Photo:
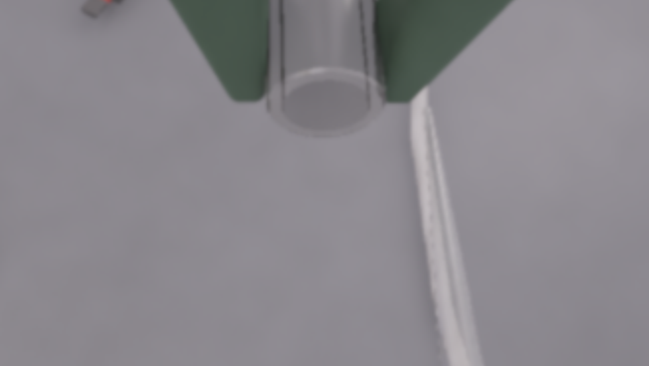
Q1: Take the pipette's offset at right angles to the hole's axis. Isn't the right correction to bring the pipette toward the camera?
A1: Yes
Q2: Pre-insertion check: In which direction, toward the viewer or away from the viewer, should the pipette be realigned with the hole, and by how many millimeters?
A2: Toward the viewer, 2.7 mm
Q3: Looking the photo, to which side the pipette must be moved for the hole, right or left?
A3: Left
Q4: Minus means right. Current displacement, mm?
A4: -13.9 mm
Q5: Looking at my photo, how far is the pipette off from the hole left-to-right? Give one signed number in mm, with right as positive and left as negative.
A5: +13.9 mm
